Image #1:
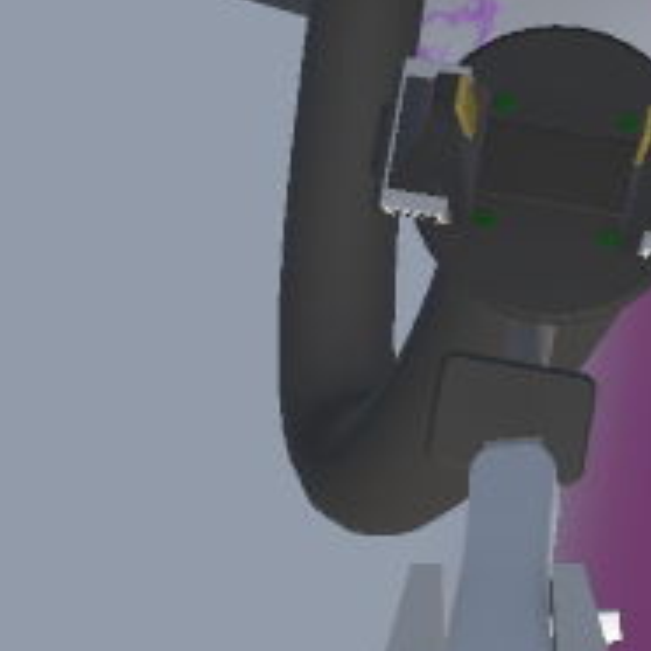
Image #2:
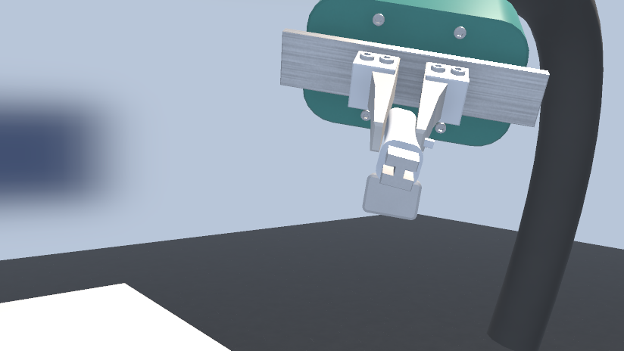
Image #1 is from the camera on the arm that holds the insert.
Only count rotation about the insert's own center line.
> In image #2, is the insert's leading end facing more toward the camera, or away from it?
Toward
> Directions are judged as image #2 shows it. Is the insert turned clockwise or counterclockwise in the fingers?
Clockwise
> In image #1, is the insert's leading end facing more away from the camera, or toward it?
Away
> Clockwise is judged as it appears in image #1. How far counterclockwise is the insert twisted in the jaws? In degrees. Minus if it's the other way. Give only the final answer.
6
